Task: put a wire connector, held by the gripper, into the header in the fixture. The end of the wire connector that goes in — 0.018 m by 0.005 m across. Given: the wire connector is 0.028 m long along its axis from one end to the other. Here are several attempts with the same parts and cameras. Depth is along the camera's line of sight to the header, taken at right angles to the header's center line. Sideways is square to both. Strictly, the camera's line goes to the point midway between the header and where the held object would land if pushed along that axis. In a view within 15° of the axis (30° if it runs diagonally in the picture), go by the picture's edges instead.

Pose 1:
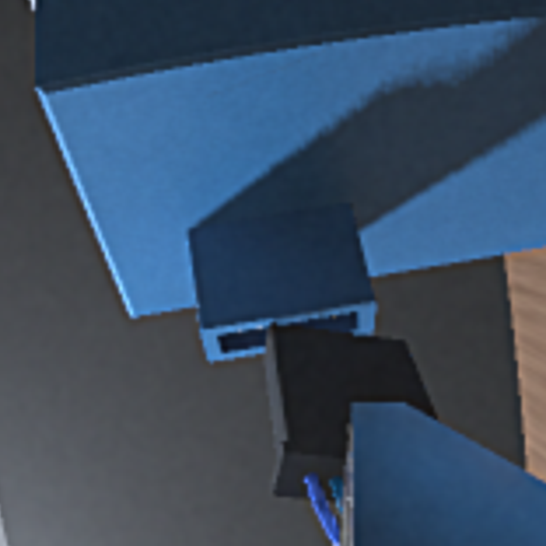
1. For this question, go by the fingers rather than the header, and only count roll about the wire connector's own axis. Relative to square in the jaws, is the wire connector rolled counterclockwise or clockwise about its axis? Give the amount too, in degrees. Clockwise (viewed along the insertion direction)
Clockwise, 8°
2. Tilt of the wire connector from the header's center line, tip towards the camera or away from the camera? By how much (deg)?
Away, 35°
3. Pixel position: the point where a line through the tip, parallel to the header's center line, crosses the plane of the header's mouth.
[330, 326]

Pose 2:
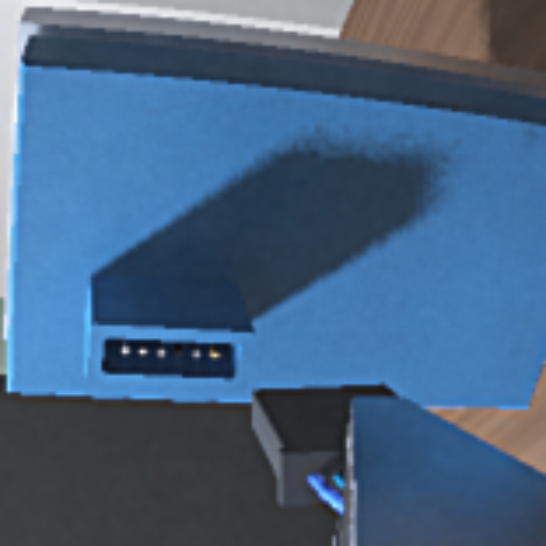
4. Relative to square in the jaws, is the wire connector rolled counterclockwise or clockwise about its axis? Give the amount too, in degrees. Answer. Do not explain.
Counterclockwise, 1°
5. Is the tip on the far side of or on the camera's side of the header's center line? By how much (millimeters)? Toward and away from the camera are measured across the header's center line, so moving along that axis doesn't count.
Far side, 7.6 mm
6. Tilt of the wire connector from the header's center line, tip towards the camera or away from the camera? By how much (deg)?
Away, 20°
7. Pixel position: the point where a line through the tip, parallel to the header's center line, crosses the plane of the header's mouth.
[303, 366]

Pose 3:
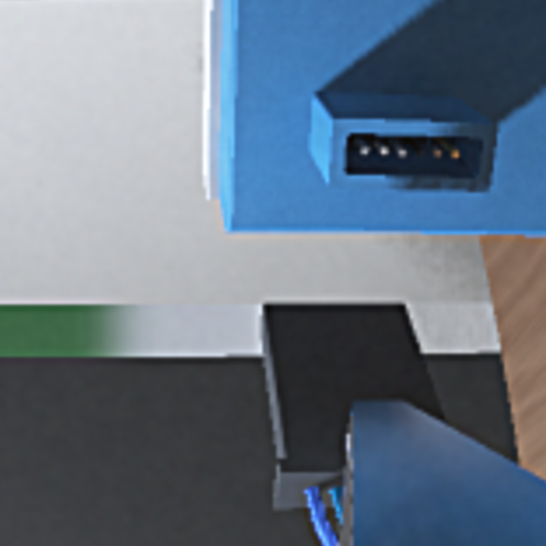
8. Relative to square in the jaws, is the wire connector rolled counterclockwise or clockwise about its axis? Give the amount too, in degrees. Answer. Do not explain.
0°
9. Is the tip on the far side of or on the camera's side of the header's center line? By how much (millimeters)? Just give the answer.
Far side, 8.6 mm
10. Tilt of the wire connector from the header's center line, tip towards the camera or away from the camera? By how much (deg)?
Towards, 9°
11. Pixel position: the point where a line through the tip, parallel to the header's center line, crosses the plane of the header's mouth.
[319, 281]

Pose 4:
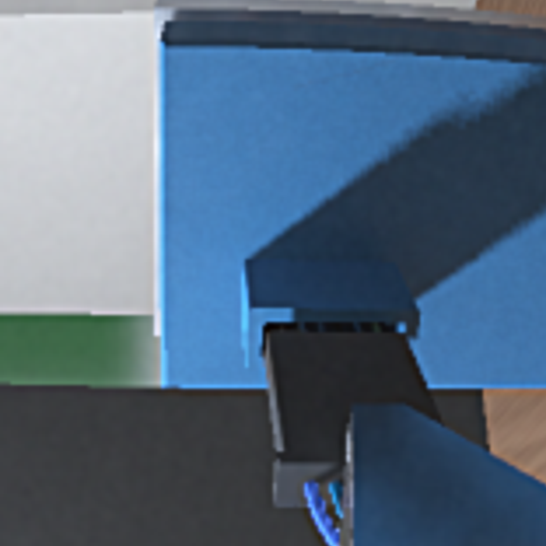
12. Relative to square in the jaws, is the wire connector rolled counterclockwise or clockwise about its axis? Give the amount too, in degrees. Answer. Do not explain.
0°
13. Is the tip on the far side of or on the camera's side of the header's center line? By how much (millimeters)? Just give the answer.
0.0 mm
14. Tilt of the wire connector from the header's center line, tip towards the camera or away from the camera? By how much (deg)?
0°
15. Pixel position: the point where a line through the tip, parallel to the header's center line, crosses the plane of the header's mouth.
[333, 341]

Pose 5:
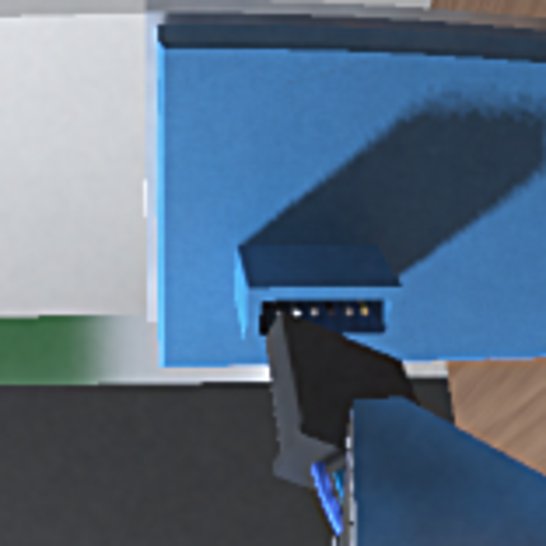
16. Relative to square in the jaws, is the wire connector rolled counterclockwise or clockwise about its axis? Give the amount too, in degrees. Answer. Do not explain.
Clockwise, 24°
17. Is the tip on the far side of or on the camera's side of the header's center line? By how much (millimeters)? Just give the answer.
Camera's side, 1.8 mm
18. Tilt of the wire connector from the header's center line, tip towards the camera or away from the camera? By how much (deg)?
Away, 2°
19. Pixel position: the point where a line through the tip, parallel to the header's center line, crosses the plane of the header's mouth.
[317, 308]

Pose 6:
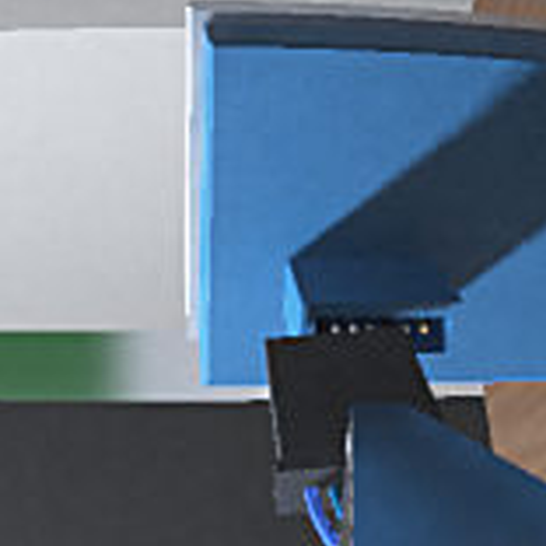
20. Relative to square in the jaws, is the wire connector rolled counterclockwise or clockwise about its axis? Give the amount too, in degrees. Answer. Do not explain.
Counterclockwise, 6°
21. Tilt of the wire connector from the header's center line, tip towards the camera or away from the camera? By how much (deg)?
0°
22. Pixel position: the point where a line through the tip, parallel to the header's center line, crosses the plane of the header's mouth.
[331, 336]

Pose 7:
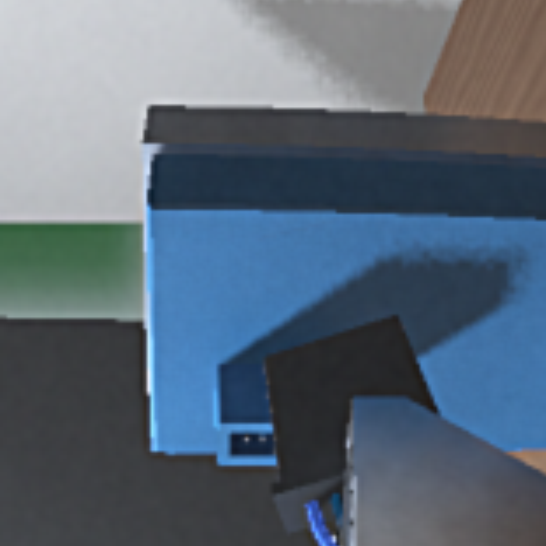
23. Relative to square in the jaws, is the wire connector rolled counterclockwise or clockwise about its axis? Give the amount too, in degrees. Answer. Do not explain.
Counterclockwise, 21°
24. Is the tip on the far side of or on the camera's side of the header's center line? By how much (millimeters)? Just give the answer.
Camera's side, 30.2 mm
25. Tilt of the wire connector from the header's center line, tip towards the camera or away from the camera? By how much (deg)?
Away, 7°
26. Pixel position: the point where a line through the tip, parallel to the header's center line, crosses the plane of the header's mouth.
[321, 283]

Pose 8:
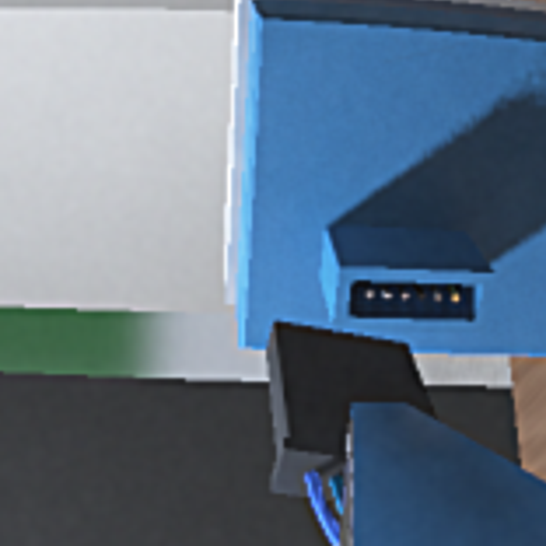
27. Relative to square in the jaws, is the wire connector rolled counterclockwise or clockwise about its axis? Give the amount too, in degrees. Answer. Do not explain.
Clockwise, 10°
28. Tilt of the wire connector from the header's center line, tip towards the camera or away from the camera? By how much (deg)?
0°
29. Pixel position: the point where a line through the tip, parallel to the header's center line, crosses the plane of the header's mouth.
[329, 315]
